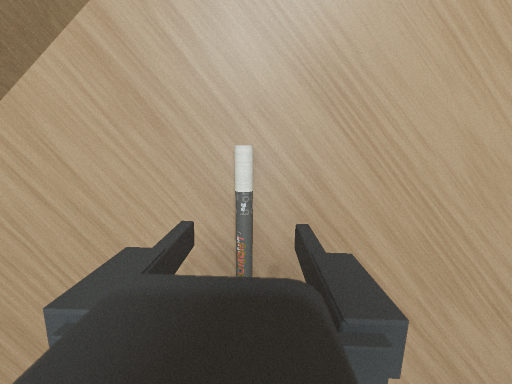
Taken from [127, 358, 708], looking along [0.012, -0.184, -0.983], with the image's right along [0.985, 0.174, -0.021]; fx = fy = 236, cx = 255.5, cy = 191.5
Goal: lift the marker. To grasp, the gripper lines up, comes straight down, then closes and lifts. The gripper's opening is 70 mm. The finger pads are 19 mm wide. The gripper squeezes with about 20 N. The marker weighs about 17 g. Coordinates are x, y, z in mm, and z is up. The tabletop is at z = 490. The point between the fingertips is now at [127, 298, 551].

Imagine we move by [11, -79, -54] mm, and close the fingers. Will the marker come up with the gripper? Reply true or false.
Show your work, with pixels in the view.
Open fingertips: [210, 290] and [281, 292]
Their height above the table: 7 mm
Way in: clear.
The fingers overlap it by 9 mm from their tips.
Width at the pads: 15 mm
Once gripped, the pads press on it about 5° from head-on.
Weight: about 17 g
Center of mass: [244, 221], 68 mm horizontally from the middle of where it's gripped
The pads can hold that.
Answer: true
